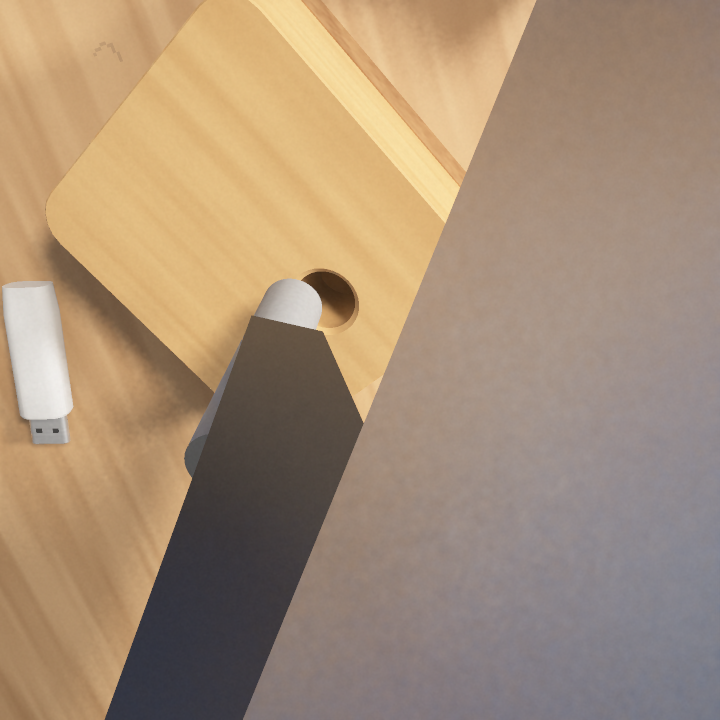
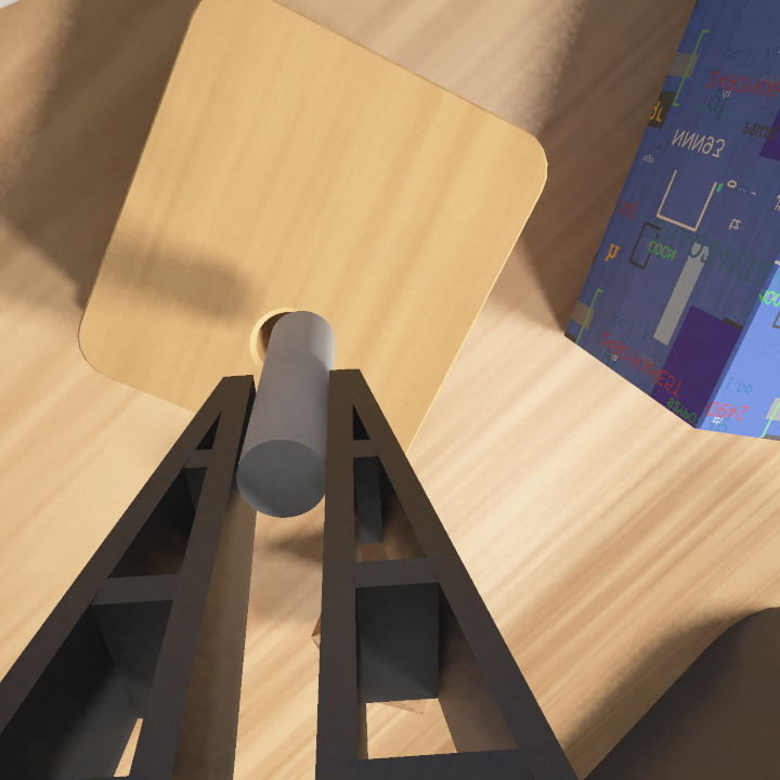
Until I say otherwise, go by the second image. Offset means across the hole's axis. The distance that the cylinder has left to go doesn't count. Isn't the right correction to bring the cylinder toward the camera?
No

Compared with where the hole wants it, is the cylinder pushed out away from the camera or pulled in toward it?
Pulled in

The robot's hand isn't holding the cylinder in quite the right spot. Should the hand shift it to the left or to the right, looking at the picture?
It should shift it to the left.

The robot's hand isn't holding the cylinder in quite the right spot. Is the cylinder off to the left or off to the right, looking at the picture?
It's off to the right.

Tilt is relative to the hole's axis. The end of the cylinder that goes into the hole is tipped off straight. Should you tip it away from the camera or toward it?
away

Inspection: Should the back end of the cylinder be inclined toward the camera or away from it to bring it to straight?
The back end should be inclined 6° toward the camera.
